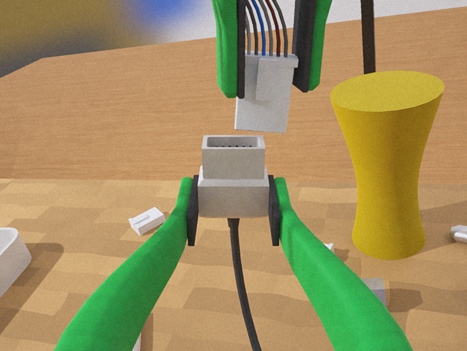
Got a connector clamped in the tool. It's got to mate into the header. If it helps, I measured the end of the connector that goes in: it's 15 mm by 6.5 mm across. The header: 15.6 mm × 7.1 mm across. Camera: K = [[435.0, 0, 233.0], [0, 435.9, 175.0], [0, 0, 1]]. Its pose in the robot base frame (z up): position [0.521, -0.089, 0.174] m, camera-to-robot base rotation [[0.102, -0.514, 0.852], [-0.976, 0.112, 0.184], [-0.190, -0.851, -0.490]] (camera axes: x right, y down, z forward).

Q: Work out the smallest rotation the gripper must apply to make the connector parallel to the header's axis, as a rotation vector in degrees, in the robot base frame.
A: [-3, -2, 0]
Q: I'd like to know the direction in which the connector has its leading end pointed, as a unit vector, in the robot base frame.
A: [-0.06, 0.25, -0.97]
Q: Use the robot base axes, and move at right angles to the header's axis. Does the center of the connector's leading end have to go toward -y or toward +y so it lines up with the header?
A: +y
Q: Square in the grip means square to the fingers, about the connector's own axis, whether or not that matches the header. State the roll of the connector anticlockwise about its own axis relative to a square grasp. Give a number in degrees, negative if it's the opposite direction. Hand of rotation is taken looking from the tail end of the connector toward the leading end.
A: -19
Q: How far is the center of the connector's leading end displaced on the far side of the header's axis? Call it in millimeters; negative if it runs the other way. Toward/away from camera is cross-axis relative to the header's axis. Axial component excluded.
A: +4.0
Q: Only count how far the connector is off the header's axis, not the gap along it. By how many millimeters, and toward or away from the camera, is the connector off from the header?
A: 4.0 mm away from the camera.
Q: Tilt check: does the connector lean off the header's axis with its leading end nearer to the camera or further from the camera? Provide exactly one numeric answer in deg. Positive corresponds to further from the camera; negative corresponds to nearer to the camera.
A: -2
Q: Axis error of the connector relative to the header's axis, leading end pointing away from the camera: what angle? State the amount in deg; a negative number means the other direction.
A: -2
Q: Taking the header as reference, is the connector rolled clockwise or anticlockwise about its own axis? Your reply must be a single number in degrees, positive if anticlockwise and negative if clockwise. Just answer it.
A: -3
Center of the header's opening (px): x=233, y=141
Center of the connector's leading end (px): x=260, y=127
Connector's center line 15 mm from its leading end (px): x=264, y=77
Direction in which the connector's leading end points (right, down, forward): [-0.06, 0.88, 0.47]
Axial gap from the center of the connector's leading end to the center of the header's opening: 2.8 mm
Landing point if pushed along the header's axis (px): x=259, y=136
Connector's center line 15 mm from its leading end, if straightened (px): x=261, y=78
